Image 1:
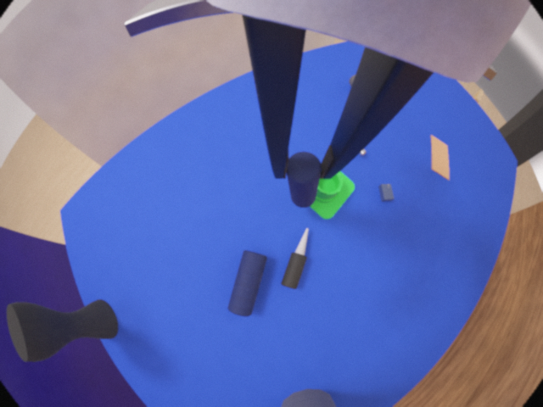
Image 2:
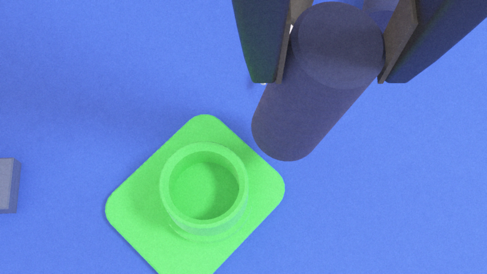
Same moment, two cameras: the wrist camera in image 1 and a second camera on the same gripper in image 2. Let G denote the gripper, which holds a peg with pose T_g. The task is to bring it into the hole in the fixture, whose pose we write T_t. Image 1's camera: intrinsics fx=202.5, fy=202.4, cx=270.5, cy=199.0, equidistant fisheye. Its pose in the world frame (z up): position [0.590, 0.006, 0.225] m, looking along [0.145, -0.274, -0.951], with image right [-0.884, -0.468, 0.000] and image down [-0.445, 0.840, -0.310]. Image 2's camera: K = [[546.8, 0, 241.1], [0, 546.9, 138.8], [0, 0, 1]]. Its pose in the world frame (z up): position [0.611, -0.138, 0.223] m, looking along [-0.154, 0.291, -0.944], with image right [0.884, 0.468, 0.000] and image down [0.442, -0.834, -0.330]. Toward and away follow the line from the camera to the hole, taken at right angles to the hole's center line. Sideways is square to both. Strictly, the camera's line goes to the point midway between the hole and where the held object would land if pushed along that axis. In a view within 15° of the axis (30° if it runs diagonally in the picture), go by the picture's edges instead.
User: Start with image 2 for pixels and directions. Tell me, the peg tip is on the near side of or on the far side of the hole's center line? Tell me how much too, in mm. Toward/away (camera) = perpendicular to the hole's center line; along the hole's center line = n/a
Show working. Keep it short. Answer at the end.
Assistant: Image 2: lower end at [284, 129], hole at [203, 183]
Image 1: lower end at [303, 196], hole at [328, 180]
Let g be the gap along the axis, d the offset away from image 2's camera, and s the offset to the right in image 2
s ≈ 29.6 mm
In image 2 it looks 11.7 mm out along the axis: 0.26 g + 0.93 d - 0.27 s = 11.7
In image 1 it looks -27.5 mm out along the axis: 0.48 g - 0.72 d - 0.51 s = -27.5
Solving: g = 4.2 mm, d = 20.0 mm
Answer: 20.0 mm to the far side

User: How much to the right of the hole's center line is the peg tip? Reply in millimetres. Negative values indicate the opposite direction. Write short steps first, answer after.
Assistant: Lower end at [284, 129], hole at [203, 183]
Gap along the axis ≈ 4.1 mm
Pushed straight in, it lands at [283, 133]
Its miss has a component of 79.3 px right
Scale that way ≈ 2.68 px/mm
Offset = 79.3 / 2.68 = 29.6 mm
Answer: 29.6

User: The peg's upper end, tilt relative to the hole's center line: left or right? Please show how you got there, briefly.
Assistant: Lower end at [284, 129]
50 mm back along its center line: [322, 69]
If it were straight, that would be at [297, 68]
The difference has a component of 25.5 px right
At about 3.49 px/mm, that's 25.5 / 3.49 = 7.3 mm
Its upper end leans asin(7.3 / 50) = 8° that way, so its lower end points left
Answer: right
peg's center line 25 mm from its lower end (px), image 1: [303, 187]
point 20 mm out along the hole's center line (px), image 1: [333, 172]
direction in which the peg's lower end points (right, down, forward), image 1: [0.15, 0.31, 0.94]
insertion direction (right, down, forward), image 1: [0.00, 0.31, 0.95]
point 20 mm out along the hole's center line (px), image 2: [199, 168]
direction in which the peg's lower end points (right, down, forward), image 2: [-0.15, 0.33, 0.93]
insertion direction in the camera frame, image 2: [0.00, 0.33, 0.94]
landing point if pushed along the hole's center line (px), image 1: [302, 197]

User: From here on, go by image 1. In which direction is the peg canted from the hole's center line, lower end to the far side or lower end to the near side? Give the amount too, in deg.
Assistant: 5 deg to the far side

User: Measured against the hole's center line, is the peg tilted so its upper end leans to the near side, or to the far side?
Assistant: near side
